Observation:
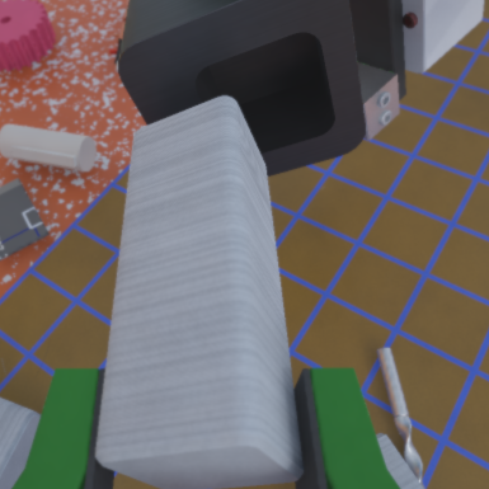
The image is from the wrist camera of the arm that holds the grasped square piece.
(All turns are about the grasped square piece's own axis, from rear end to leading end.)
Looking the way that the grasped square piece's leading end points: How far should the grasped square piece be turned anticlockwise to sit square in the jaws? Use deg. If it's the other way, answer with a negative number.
-25

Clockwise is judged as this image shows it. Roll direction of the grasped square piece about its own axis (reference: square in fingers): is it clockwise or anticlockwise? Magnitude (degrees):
25° anticlockwise

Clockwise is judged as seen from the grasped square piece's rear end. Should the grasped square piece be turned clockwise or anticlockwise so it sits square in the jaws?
clockwise

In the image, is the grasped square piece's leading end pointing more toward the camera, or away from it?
away
